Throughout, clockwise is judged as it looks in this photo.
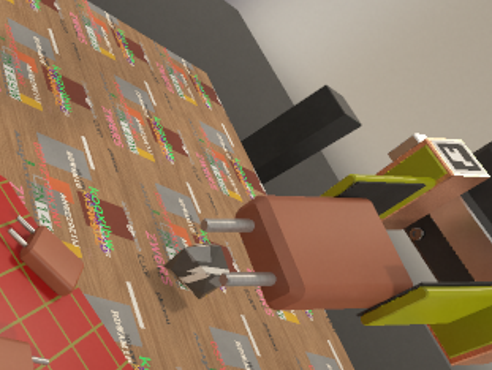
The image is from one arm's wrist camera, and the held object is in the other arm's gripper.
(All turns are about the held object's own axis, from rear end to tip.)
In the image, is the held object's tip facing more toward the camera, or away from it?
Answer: Toward
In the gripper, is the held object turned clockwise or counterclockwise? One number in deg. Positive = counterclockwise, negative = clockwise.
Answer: -5
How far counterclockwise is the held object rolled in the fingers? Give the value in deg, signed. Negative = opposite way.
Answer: -5
